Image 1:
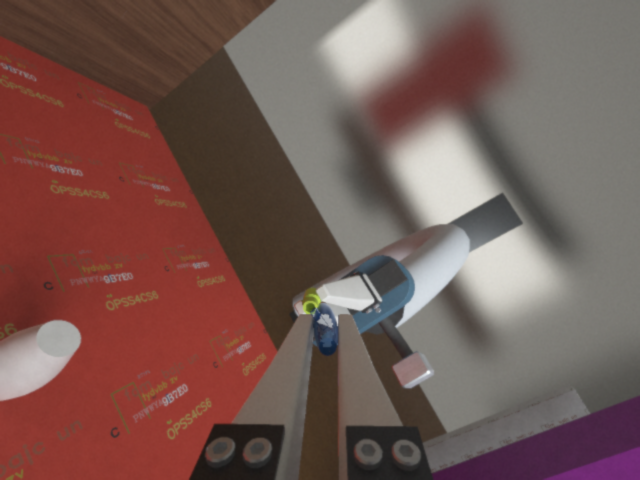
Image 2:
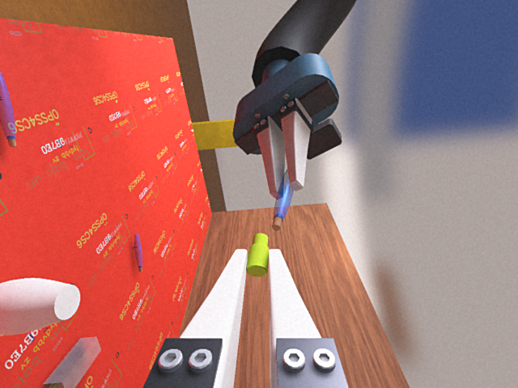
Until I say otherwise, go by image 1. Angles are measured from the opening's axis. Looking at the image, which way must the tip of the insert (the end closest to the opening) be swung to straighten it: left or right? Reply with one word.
right
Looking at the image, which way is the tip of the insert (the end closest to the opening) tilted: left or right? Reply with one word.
left
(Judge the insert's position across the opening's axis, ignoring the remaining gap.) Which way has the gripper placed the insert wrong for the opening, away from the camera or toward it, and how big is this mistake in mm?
Toward the camera, 5.6 mm.
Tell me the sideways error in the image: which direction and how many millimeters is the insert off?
Right, 7.6 mm
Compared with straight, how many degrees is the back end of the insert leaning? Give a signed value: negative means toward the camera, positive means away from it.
-9°
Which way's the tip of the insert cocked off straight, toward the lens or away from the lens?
Away
